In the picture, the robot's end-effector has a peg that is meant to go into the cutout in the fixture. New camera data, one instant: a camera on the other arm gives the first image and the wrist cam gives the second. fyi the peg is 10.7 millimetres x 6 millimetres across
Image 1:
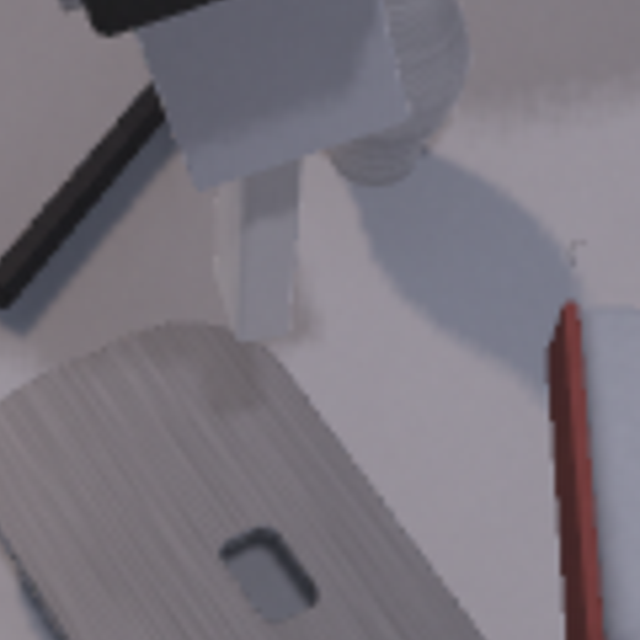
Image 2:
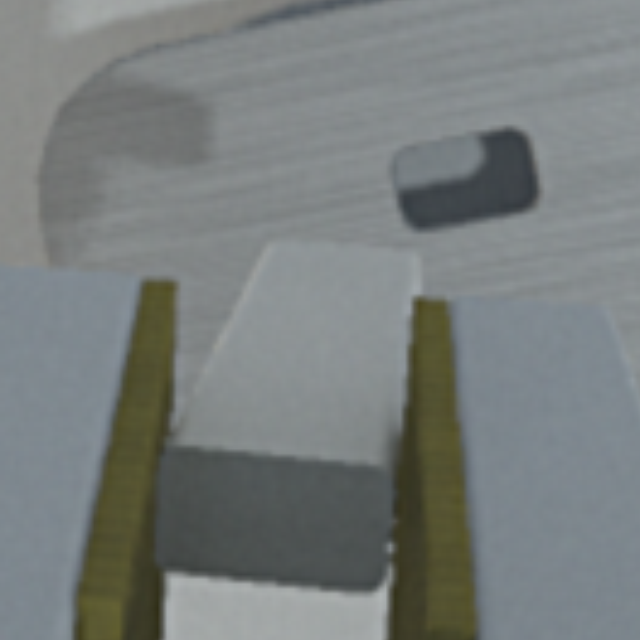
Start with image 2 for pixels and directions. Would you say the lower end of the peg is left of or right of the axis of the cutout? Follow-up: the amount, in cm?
left, 0.85 cm
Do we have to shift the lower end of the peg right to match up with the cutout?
yes
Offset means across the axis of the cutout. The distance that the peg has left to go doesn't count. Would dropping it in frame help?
No
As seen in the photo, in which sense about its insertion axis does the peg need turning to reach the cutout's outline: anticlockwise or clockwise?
anticlockwise
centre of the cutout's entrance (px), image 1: (269, 573)
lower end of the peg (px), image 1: (251, 299)
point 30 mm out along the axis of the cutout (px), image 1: (280, 427)
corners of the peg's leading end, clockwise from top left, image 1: (211, 265), (265, 255), (292, 333), (237, 343)
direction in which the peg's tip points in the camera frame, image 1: [-0.01, 0.62, 0.79]
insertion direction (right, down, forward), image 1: [-0.01, 0.62, 0.79]
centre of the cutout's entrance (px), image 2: (466, 180)
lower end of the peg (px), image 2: (340, 286)
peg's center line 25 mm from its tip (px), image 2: (314, 373)
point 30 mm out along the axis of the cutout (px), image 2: (465, 243)
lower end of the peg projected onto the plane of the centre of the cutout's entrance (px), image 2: (369, 187)
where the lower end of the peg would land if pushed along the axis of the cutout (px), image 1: (239, 516)
